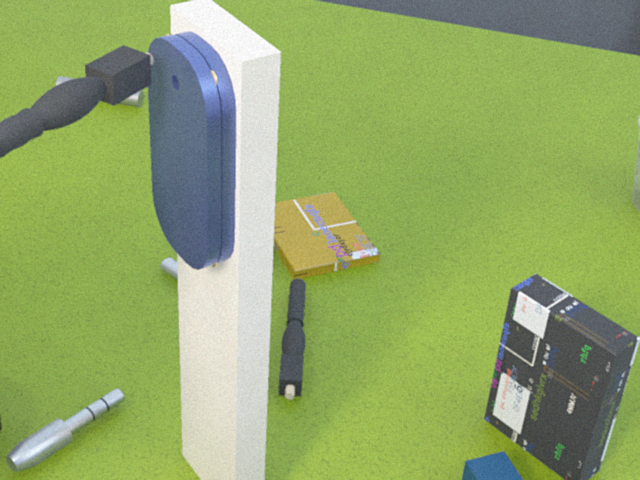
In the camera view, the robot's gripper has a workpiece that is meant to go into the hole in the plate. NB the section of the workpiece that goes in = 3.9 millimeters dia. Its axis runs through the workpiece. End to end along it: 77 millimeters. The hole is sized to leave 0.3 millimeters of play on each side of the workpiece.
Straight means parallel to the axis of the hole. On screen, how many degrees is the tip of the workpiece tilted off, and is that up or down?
11°, up
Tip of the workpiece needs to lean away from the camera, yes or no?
No
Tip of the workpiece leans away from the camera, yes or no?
Yes
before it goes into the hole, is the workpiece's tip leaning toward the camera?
no
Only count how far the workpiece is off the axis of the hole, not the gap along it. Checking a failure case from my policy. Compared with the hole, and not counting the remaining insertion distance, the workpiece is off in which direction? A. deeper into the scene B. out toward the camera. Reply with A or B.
A
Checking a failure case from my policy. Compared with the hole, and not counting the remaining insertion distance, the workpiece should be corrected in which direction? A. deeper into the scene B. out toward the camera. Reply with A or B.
B
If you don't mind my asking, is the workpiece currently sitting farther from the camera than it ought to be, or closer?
farther
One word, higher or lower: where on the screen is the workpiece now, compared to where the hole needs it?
higher
